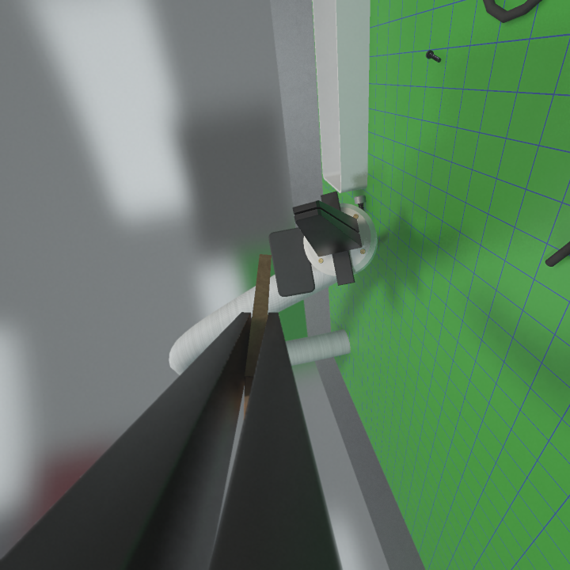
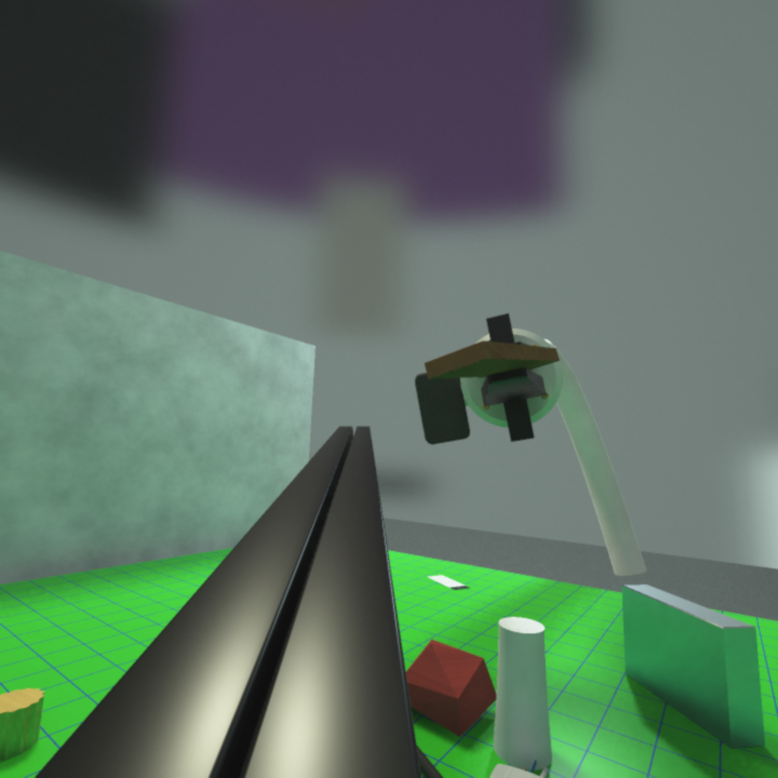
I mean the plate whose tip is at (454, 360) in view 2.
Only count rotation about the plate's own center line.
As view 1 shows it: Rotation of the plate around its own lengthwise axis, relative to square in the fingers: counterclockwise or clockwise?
clockwise
